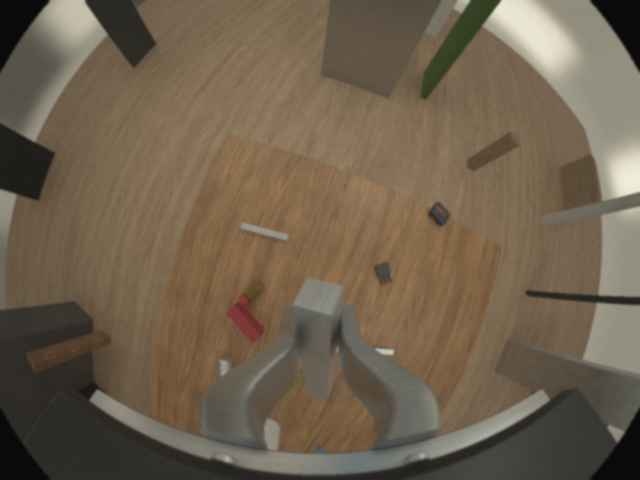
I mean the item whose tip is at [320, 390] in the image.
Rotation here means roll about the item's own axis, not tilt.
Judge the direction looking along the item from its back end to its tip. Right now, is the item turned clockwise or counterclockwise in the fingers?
Clockwise
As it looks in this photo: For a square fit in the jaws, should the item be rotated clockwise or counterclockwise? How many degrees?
20° counterclockwise
